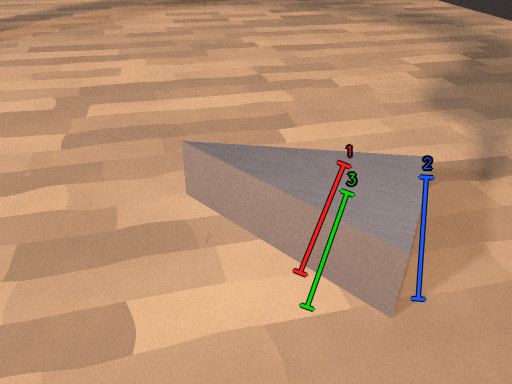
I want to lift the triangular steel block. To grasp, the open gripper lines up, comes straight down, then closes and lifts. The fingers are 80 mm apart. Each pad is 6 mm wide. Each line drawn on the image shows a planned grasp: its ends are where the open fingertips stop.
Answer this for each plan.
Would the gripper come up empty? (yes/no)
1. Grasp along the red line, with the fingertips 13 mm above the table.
no
